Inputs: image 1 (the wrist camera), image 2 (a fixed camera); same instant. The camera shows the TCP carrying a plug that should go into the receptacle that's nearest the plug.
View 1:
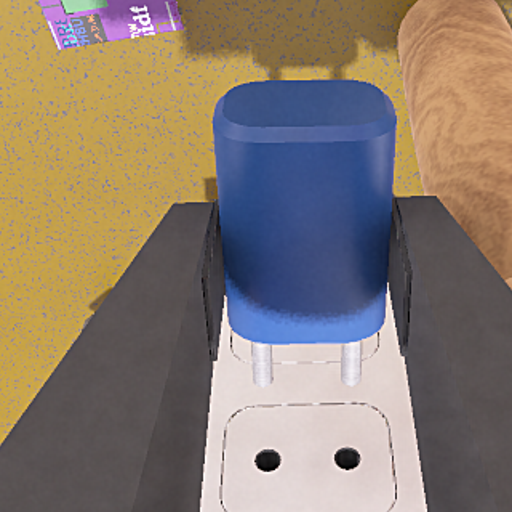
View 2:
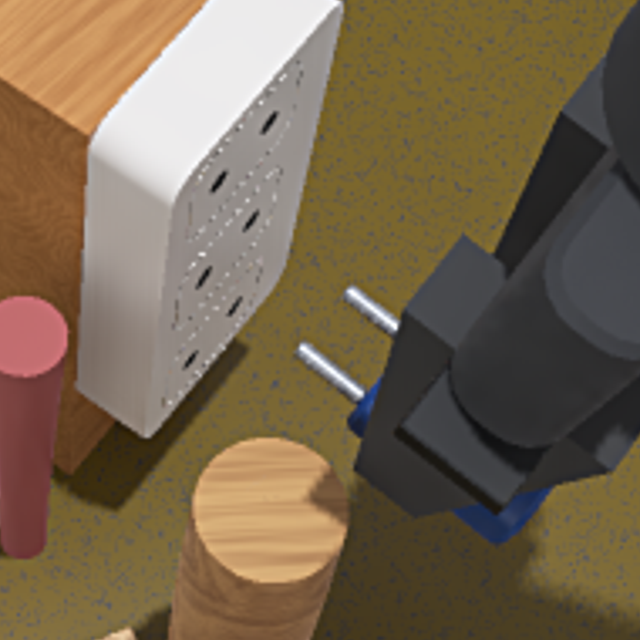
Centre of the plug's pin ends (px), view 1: [307, 381]
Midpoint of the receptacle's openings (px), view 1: [307, 459]
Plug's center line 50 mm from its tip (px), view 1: [304, 176]
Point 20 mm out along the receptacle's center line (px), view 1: [305, 408]
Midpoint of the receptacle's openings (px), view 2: [227, 249]
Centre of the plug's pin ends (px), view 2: [322, 318]
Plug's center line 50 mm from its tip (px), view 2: [493, 454]
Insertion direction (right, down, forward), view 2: [-0.79, -0.55, 0.28]
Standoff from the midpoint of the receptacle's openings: 28 mm
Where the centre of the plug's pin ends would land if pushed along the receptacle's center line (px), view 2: [225, 253]
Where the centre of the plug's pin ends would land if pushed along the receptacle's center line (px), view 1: [309, 454]
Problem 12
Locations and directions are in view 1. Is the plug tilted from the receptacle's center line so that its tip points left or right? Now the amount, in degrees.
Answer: Left, 1°
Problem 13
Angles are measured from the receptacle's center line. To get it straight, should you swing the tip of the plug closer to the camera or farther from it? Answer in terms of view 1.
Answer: farther
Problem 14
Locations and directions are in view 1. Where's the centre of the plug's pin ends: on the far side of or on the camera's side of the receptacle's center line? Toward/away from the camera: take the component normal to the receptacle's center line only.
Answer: Far side
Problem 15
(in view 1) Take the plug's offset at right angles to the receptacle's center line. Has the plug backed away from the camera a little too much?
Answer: Yes
